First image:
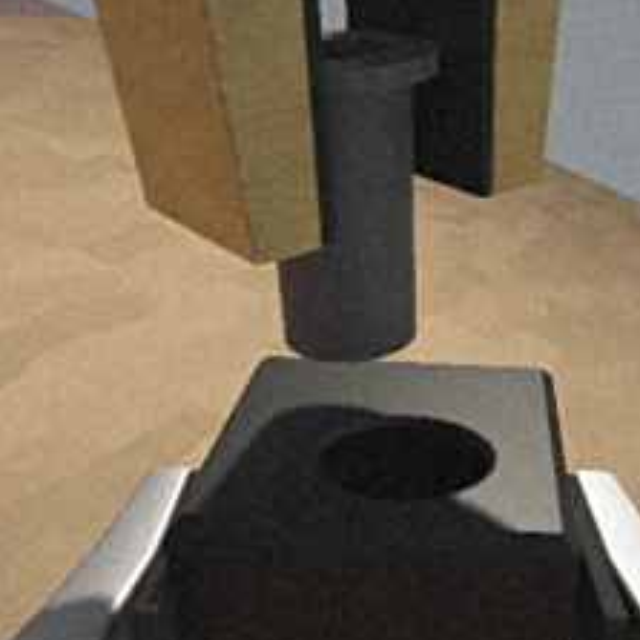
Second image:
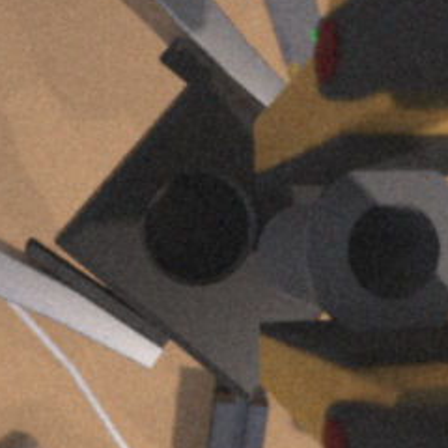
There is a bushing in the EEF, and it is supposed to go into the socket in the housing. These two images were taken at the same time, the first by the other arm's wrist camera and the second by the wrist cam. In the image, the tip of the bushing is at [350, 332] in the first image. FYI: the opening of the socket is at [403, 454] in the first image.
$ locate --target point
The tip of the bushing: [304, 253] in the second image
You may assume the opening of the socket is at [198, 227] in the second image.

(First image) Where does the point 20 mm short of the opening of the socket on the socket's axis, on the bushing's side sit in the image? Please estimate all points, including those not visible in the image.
[407, 261]
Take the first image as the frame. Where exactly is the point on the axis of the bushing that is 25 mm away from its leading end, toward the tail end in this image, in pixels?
[335, 97]
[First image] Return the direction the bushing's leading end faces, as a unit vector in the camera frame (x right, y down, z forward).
[0.04, 0.83, 0.56]
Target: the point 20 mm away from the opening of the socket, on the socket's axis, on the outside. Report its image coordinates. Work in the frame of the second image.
[233, 234]
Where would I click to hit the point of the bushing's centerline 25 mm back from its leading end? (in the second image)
[376, 251]
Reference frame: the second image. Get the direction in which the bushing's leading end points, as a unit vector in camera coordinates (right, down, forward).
[-0.16, -0.03, 0.99]
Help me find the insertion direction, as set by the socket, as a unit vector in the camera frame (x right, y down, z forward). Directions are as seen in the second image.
[-0.21, -0.13, 0.97]
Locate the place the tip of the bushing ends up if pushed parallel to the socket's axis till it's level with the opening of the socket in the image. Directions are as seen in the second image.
[285, 249]
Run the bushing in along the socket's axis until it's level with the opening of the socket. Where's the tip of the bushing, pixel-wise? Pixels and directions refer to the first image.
[350, 397]
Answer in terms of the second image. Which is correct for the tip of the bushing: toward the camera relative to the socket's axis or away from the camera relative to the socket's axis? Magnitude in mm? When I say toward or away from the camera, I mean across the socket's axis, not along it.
Away, 15.4 mm
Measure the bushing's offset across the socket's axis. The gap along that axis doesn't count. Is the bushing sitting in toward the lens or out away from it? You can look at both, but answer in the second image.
out
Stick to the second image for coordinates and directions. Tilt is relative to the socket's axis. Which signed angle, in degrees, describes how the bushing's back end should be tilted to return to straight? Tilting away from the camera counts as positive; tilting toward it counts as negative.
+4°
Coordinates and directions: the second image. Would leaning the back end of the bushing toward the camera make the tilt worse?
Yes
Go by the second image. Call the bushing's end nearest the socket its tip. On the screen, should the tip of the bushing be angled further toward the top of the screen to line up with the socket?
Yes
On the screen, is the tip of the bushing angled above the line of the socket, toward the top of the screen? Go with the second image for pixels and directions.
No
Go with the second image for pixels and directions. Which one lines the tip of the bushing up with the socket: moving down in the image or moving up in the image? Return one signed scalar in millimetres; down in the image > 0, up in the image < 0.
-0.4
